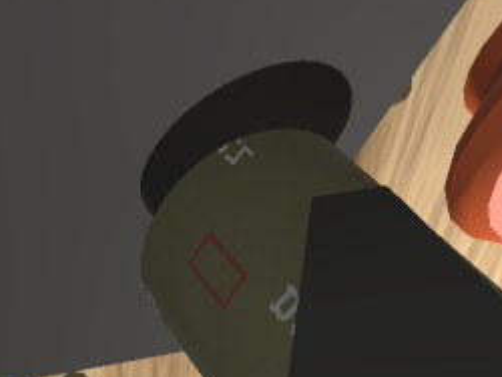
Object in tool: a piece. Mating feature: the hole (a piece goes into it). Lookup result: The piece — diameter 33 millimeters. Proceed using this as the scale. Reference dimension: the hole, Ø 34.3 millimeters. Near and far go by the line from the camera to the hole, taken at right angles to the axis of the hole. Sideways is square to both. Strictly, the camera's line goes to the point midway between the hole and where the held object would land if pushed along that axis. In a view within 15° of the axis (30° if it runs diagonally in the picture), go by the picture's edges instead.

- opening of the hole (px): (247, 149)
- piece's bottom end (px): (249, 233)
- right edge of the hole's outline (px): (350, 84)
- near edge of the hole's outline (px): (213, 91)
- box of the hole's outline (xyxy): [140, 61, 352, 226]
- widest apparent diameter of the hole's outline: 239 px
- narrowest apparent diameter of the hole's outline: 122 px
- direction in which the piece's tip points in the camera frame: [-0.38, -0.49, 0.79]
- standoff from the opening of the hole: 13 mm
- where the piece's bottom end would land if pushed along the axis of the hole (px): (205, 163)
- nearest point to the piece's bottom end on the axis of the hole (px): (293, 217)
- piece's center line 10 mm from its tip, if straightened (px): (285, 292)
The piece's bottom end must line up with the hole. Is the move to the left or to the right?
right
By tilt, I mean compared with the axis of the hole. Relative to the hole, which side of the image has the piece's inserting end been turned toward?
Left
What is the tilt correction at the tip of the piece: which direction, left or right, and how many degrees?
Right, 8°
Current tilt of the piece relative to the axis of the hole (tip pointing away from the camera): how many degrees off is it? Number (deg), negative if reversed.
+16
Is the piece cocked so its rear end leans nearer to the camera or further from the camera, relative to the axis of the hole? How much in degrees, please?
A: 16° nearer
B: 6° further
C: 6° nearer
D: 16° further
A
